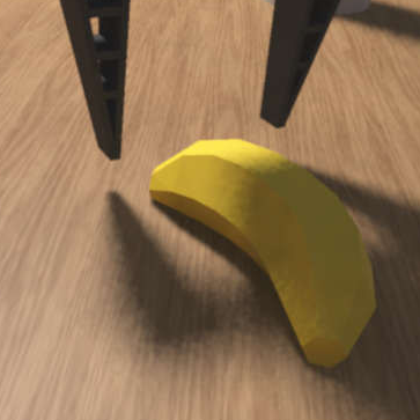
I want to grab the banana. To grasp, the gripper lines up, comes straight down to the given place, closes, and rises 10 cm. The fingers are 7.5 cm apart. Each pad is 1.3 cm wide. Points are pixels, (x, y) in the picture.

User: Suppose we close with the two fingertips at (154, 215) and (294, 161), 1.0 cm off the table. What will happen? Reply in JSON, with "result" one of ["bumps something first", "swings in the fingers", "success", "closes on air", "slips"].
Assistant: {"result": "success"}
